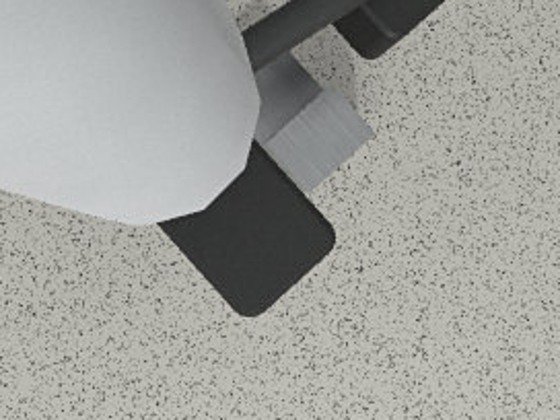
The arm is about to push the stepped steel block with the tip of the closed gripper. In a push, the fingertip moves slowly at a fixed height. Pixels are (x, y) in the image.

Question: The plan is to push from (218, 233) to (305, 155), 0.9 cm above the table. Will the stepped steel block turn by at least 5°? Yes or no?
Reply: Yes
